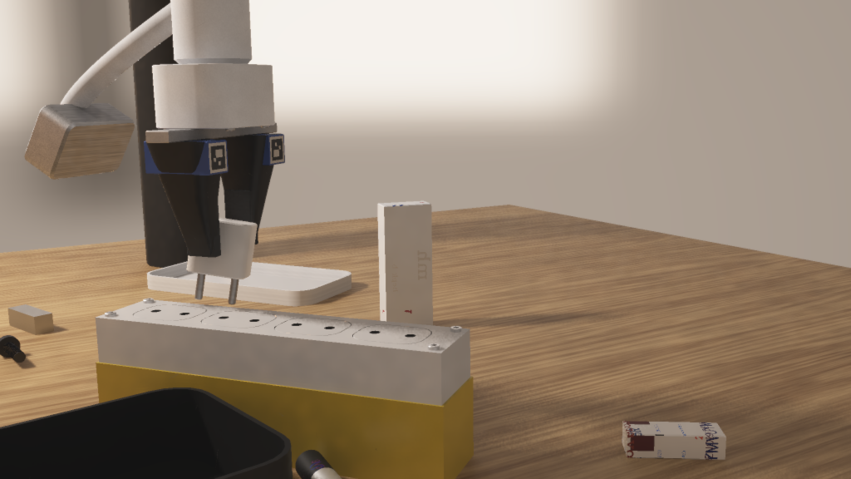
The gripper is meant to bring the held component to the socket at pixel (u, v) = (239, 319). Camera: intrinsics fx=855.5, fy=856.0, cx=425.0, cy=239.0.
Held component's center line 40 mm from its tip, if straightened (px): x=210, y=231
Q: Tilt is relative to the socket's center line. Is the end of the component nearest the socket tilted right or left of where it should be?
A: left
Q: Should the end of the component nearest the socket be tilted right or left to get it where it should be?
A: right
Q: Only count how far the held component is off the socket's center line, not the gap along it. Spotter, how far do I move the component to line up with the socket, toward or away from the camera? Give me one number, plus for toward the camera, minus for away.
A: +35 mm
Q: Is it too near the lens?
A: No
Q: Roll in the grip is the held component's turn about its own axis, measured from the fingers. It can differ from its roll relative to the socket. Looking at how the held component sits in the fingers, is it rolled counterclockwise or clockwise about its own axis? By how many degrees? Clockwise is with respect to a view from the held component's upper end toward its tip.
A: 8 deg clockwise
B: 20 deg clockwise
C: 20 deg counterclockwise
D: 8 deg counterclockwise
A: C
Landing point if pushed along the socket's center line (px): x=215, y=305
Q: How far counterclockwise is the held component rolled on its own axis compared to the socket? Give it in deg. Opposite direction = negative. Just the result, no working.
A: +20
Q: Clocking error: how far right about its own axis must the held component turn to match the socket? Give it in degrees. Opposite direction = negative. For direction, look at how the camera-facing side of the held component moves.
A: -20
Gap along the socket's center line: 2 mm
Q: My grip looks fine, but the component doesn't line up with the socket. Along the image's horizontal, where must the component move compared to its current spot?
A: To the right of it.
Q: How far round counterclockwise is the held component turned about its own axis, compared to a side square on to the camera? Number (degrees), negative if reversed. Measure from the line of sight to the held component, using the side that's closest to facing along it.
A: -13
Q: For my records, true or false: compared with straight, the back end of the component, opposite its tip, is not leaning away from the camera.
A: False
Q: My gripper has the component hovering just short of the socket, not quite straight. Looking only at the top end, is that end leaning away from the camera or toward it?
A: Away from the camera.
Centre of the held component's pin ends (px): x=215, y=301
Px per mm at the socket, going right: 1.9
